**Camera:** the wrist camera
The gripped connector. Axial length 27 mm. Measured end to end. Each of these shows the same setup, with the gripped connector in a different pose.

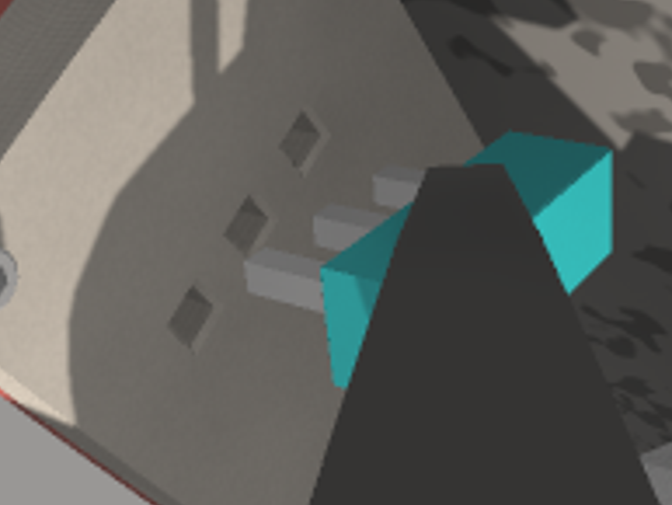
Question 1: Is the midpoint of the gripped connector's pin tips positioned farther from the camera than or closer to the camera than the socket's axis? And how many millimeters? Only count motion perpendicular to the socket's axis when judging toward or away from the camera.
Farther, 5.5 mm
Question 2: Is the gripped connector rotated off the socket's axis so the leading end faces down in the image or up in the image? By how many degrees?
Down, 3°
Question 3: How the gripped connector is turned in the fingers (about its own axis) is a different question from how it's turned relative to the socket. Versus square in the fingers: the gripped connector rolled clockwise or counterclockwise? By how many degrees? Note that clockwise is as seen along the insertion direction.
0°

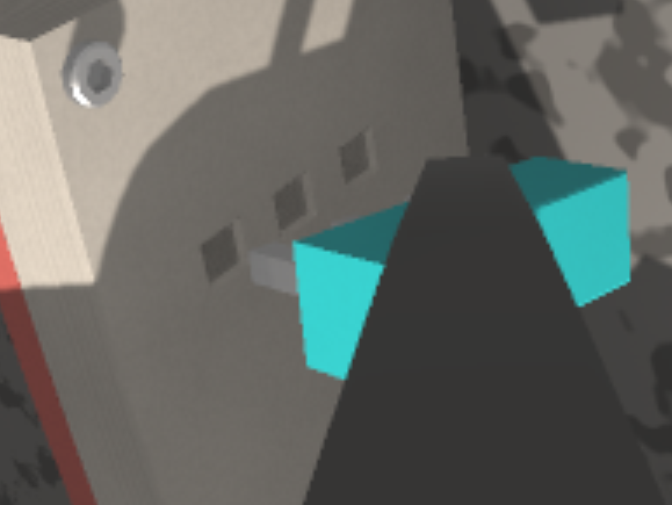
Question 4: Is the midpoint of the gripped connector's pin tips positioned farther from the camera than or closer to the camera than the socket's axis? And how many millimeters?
Farther, 2.3 mm
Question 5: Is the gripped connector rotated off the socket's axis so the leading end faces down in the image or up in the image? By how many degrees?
Down, 2°
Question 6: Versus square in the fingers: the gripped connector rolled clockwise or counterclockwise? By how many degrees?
Clockwise, 6°

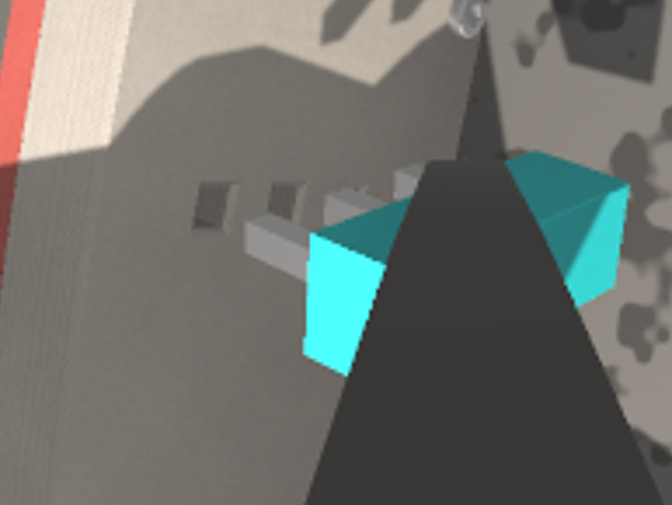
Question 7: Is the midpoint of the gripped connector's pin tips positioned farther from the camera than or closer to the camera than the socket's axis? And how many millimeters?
Closer, 4.5 mm
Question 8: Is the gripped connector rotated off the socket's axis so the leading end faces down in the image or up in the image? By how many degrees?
Up, 3°
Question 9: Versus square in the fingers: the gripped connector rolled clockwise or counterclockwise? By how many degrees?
Clockwise, 7°

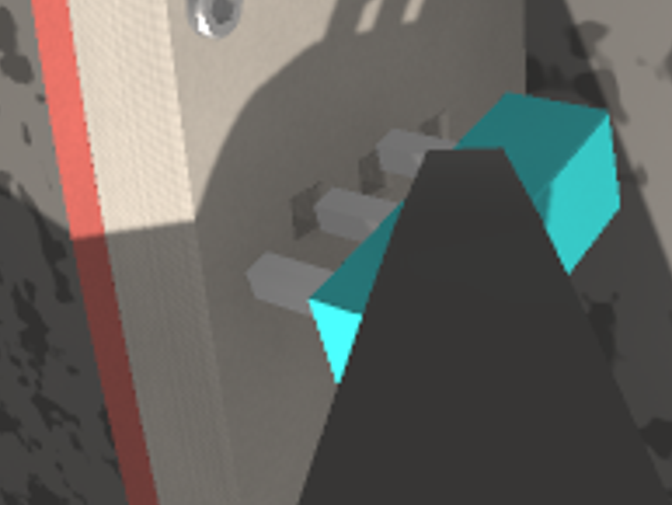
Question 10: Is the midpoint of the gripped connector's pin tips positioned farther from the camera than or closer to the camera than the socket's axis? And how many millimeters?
Closer, 8.5 mm
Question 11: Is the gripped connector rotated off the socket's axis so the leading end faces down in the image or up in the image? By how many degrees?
0°
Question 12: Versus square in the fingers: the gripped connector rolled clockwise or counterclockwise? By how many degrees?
Counterclockwise, 14°

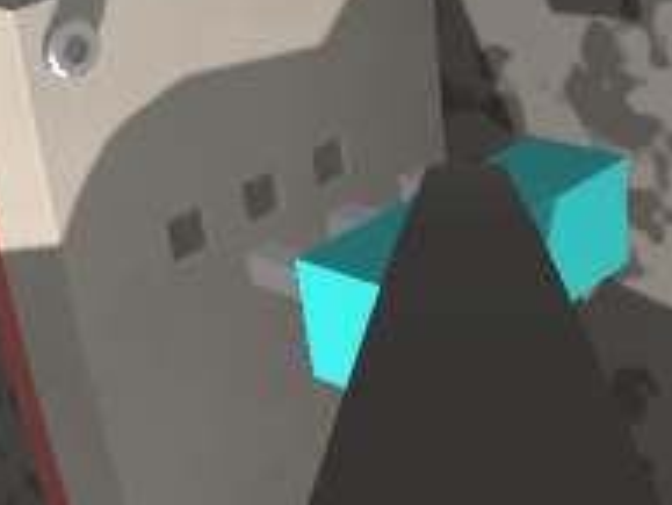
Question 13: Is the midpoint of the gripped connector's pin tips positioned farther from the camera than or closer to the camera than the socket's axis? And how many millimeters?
Closer, 2.3 mm
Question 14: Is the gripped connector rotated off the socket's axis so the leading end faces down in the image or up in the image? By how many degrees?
Down, 1°
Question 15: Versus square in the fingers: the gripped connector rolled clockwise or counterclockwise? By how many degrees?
0°

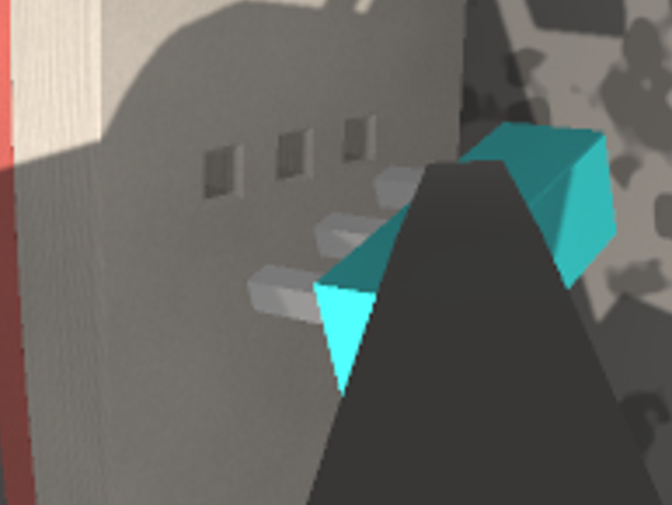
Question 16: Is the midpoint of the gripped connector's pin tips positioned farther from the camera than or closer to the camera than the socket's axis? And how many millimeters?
Closer, 0.6 mm
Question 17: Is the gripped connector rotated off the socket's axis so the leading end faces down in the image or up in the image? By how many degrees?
Down, 5°
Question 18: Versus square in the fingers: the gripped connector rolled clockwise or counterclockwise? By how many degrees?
Counterclockwise, 5°

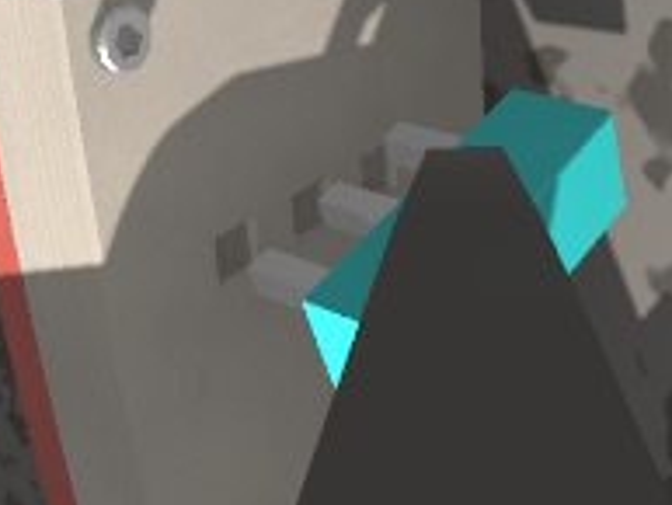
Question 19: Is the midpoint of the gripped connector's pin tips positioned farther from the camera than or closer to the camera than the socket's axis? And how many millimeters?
Farther, 2.1 mm
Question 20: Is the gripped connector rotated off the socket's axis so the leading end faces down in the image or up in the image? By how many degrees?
Up, 2°
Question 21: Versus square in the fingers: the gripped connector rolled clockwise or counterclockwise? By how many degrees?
Counterclockwise, 16°

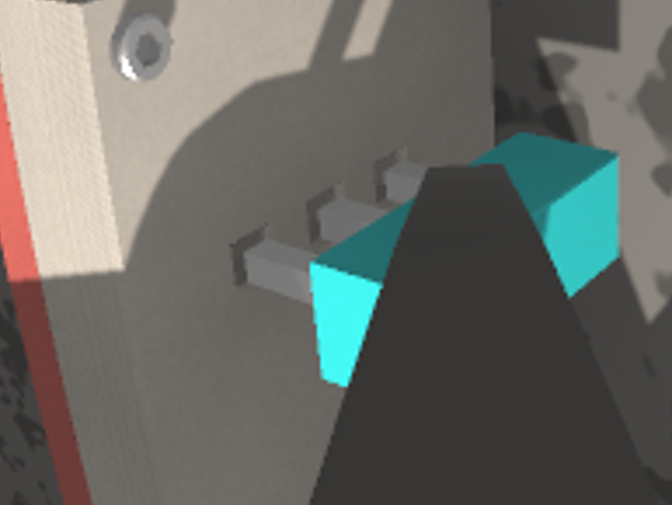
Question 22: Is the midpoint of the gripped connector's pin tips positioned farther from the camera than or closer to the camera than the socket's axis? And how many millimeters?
0.0 mm
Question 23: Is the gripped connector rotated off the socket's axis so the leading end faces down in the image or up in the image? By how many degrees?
0°
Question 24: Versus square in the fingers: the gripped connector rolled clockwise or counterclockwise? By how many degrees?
0°
